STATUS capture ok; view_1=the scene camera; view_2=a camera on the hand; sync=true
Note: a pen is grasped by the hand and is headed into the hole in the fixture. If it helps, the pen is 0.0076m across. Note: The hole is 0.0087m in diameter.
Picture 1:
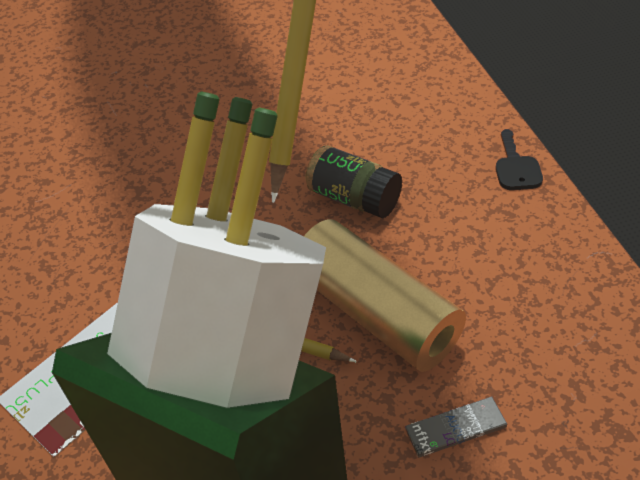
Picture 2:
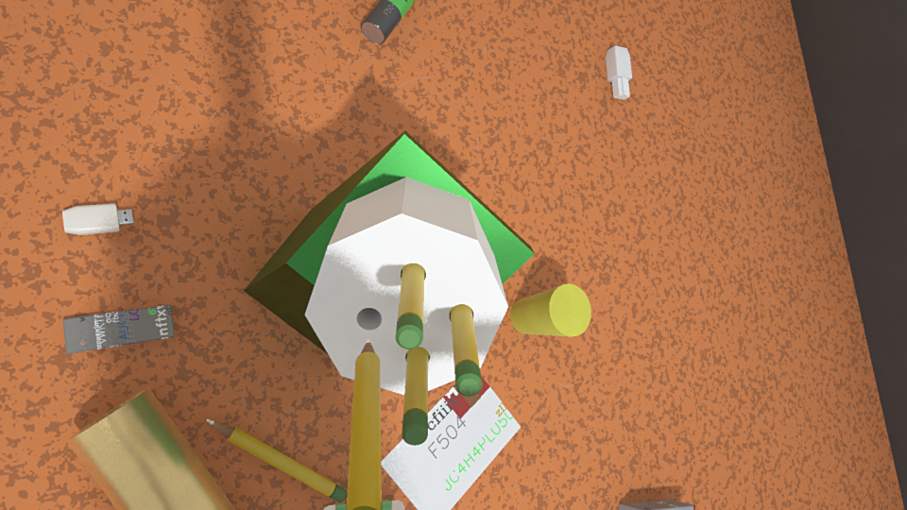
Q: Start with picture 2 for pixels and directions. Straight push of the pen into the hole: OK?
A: Not yet. Swing the pen's tail end 4 deg left, pivoting on its leading end. Move the pen 1 mm left and 1 mm closer to the camera. Then guide it straight in.
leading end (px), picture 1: (273, 202)
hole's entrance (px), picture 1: (268, 236)
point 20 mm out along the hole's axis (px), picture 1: (281, 182)
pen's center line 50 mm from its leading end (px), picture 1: (295, 61)
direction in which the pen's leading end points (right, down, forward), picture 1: [-0.17, 0.96, 0.23]
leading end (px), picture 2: (368, 340)
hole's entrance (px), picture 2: (369, 319)
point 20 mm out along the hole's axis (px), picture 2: (363, 347)
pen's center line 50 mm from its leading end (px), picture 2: (365, 434)
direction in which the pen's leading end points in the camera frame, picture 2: [-0.12, -0.35, 0.93]
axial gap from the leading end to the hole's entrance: 12 mm
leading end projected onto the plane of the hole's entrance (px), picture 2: (371, 322)
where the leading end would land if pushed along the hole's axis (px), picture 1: (265, 234)
